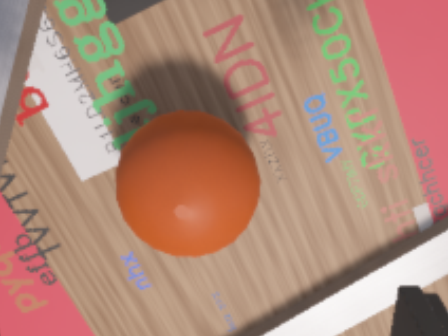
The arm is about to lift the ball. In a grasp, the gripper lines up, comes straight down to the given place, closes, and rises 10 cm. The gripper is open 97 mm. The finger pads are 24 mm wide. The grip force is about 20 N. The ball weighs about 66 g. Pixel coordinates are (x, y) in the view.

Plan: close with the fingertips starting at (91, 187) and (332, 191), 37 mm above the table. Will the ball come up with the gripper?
Yes
